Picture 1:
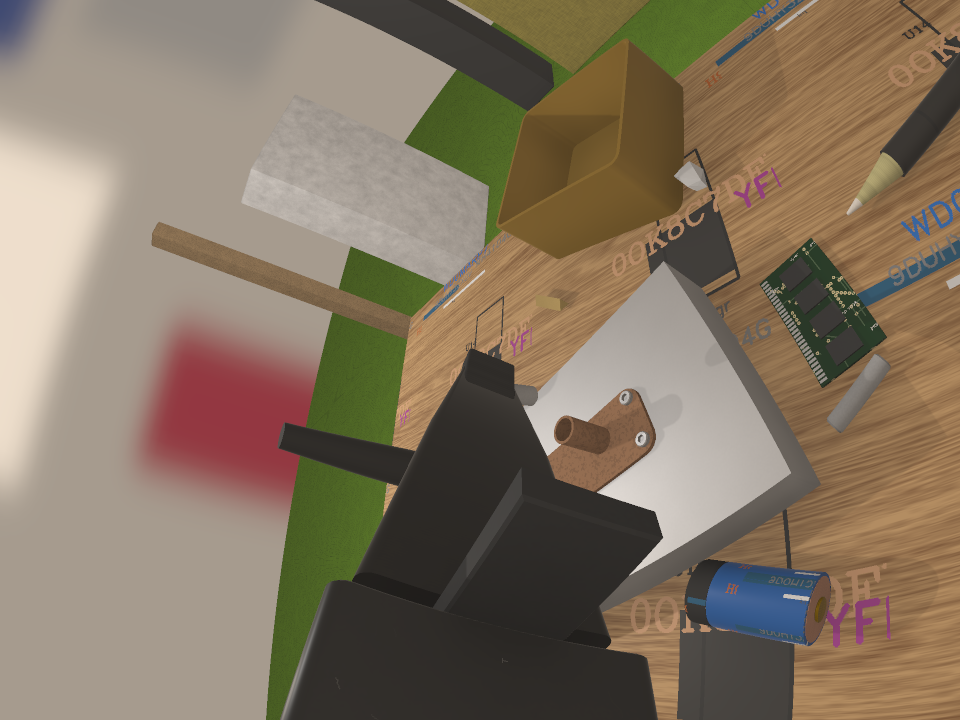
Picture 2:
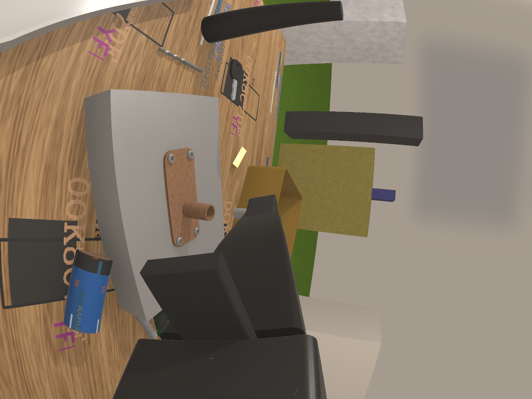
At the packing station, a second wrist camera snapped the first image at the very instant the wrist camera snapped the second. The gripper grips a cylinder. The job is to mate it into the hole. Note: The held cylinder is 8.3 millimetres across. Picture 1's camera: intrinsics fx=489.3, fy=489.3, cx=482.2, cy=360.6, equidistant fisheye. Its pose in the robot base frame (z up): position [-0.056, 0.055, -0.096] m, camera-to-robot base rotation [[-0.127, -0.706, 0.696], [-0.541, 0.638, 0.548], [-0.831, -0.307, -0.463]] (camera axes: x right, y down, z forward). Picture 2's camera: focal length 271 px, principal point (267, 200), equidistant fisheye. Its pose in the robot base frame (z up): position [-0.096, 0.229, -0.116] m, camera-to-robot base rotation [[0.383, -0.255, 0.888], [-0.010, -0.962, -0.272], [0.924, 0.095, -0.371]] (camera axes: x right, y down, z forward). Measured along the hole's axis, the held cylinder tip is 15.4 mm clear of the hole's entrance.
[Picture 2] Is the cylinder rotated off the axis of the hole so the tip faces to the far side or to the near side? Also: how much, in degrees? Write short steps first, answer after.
If it were straight, the cylinder would be seen about 62° from end-on
It's seen about 51° from end-on
Its back end leans 62 - 51 = 11° to the near side, so its tip points to the far side
=> 11 degrees to the far side
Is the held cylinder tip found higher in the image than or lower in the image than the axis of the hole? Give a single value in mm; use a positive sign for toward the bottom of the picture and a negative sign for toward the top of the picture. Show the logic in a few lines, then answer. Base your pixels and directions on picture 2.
Tip at (236, 213), hole at (210, 212)
Gap along the axis ≈ 15.4 mm
Pushed straight in, it lands at (218, 211)
Its miss has a component of 2.9 px toward the top of the picture
Scale that way ≈ 1.32 px/mm
Offset = 2.9 / 1.32 = 2.2 mm
=> -2.2
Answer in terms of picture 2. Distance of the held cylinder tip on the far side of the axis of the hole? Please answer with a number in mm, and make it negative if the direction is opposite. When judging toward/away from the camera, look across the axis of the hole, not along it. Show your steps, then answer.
Picture 2: tip at (236, 213), hole at (210, 212)
Picture 1: tip at (532, 396), hole at (563, 429)
Let g be the gap along the axis, d the offset away from picture 2's camera, and s the offset downward in picture 2
s ≈ -2.2 mm
In picture 2 it looks 19.2 mm out along the axis: 0.83 g + 0.55 d = 19.2
In picture 1 it looks -9.5 mm across the axis (down is positive): -0.91 d - 0.42 s = -9.5
Solving: g = 15.5 mm, d = 11.5 mm
=> 11.5
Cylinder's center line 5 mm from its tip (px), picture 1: (523, 395)
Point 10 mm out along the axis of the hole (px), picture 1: (545, 424)
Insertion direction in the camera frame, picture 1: [0.83, 0.31, 0.46]
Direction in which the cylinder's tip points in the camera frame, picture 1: [0.85, 0.13, 0.52]
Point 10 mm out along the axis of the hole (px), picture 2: (221, 214)
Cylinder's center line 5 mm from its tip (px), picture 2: (241, 213)
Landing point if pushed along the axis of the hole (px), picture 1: (560, 405)
